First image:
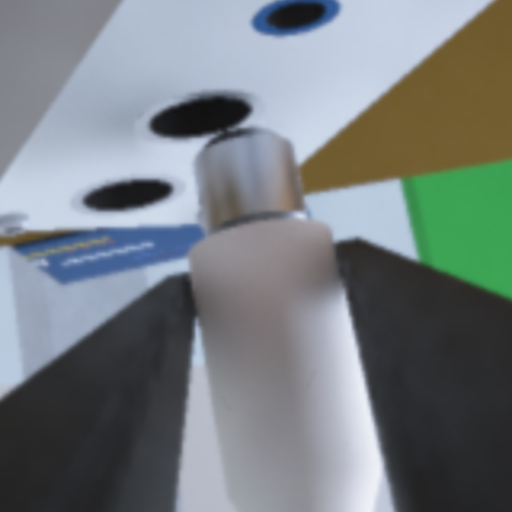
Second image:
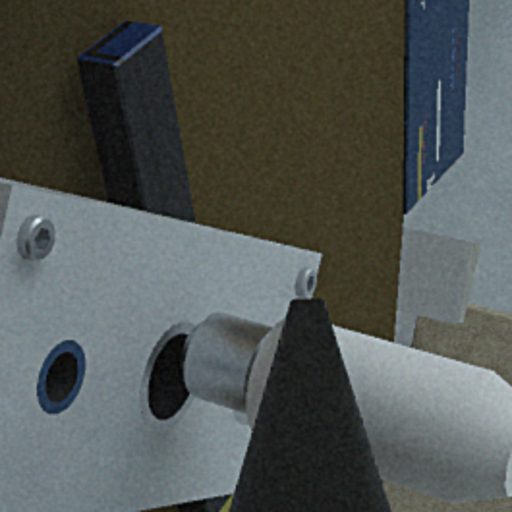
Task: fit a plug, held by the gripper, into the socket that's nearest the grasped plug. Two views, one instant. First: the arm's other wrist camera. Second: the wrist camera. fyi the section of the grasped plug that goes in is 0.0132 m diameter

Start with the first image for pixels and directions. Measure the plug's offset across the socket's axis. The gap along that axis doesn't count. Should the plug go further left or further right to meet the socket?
left
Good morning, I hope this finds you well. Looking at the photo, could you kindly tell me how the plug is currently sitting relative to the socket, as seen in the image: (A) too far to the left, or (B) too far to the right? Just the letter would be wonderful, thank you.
B
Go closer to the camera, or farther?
Closer.
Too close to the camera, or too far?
Too far.
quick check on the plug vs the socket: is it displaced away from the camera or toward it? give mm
away from the camera, 1.7 mm
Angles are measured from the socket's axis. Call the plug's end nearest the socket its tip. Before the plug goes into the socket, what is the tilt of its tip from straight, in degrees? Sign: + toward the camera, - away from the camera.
-2°
